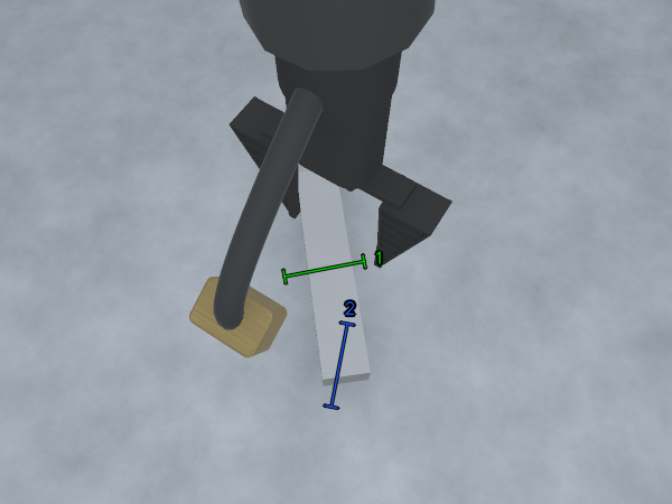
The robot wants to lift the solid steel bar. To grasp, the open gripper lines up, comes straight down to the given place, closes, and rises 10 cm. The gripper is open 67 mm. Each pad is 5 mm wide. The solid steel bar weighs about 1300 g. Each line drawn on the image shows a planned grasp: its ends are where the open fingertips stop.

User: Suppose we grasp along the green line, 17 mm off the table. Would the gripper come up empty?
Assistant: No
